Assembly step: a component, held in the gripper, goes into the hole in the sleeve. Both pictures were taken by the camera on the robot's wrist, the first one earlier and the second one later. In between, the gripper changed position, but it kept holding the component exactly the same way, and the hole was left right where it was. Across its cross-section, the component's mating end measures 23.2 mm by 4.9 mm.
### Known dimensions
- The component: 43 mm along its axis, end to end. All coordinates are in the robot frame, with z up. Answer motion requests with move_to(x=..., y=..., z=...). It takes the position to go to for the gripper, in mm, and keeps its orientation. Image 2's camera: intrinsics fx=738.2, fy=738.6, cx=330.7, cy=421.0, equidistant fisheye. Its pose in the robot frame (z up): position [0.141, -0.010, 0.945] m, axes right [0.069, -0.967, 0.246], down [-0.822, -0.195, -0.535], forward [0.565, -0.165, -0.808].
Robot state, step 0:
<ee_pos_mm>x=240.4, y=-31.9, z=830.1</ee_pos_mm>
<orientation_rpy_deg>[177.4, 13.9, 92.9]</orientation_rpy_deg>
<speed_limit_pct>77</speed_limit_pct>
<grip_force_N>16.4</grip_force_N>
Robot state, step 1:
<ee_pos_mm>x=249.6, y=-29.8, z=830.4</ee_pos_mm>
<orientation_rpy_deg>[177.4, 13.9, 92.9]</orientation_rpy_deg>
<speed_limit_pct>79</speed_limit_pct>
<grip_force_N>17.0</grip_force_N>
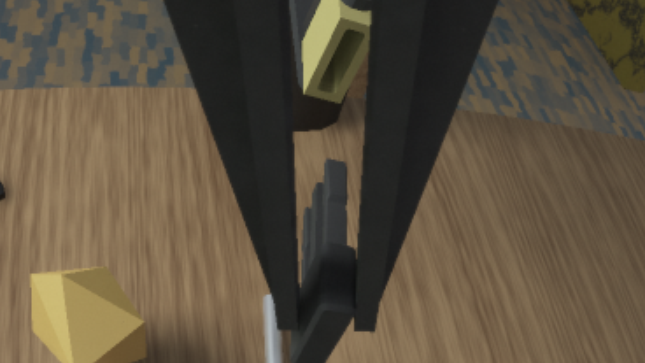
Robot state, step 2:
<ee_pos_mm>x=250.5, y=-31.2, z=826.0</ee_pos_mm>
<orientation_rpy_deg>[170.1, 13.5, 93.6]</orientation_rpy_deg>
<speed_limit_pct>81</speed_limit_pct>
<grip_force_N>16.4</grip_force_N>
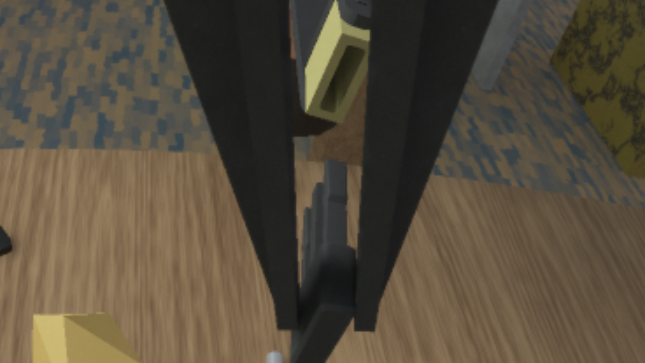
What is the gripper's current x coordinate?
250.5
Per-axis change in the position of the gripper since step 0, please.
x=10.1, y=0.7, z=-4.1
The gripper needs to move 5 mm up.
move_to(x=250.5, y=-31.2, z=831.0)
